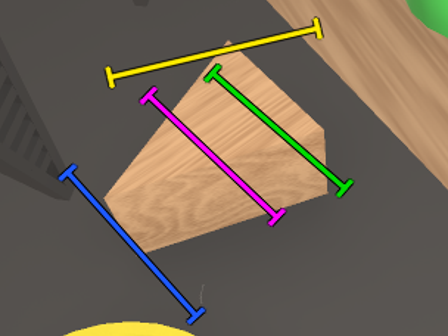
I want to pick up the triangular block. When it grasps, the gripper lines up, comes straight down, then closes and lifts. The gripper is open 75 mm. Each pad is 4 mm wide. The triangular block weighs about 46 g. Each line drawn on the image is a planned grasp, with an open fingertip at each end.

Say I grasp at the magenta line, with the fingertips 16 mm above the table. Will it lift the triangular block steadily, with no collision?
Yes
